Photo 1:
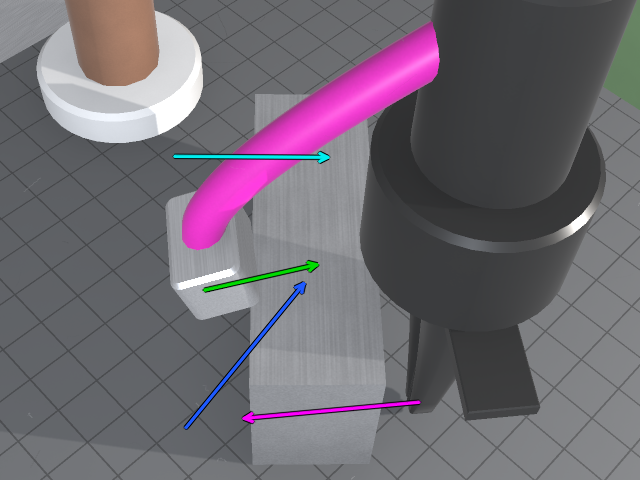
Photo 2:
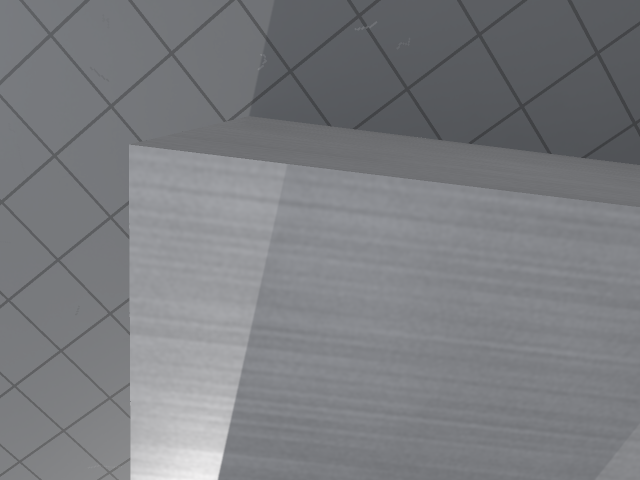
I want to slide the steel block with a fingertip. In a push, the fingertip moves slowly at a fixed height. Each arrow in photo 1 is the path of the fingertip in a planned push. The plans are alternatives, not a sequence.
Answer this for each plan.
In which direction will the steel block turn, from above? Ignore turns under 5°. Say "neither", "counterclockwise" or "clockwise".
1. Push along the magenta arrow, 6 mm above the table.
clockwise
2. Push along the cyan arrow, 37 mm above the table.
clockwise
